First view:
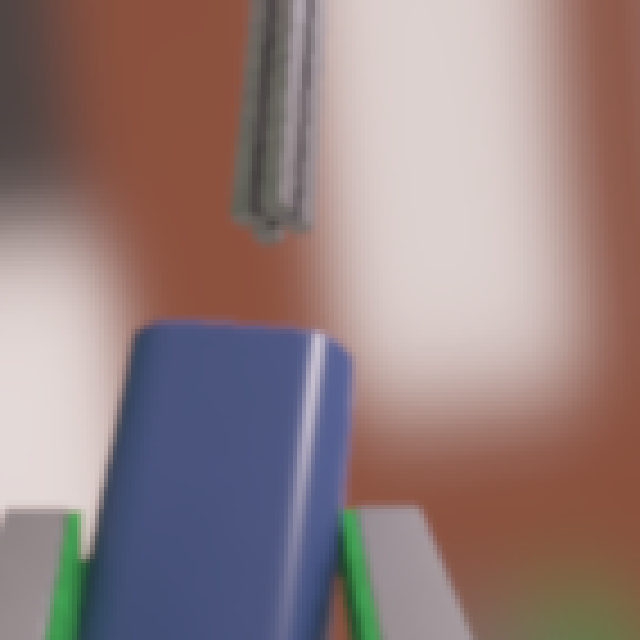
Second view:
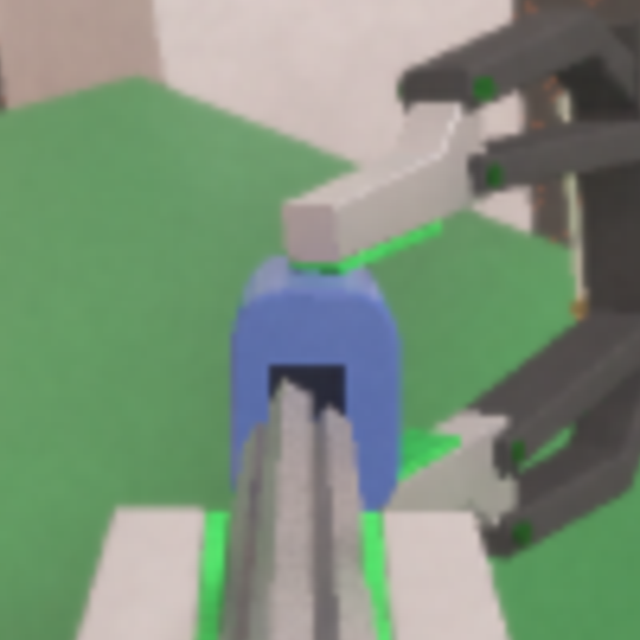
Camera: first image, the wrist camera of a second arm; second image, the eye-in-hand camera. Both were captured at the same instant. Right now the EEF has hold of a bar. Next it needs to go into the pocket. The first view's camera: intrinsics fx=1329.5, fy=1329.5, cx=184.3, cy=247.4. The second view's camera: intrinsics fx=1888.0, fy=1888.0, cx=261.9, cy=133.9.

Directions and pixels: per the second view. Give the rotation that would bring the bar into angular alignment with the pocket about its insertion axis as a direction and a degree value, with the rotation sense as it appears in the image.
anticlockwise 32 deg
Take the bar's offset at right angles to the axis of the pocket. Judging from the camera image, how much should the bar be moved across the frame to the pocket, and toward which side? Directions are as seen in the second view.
1.4 mm toward the right
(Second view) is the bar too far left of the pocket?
yes
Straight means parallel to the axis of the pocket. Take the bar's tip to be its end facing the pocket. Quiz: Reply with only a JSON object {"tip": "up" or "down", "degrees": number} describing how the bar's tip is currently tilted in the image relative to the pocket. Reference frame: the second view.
{"tip": "up", "degrees": 3}
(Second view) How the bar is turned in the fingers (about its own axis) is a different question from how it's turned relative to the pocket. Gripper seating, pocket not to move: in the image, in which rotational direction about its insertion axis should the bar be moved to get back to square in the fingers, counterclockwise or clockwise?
Counterclockwise
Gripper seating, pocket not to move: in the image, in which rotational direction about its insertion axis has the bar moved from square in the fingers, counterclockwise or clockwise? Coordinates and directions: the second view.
Clockwise
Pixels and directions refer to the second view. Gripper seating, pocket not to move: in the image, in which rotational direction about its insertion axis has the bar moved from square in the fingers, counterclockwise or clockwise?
Clockwise
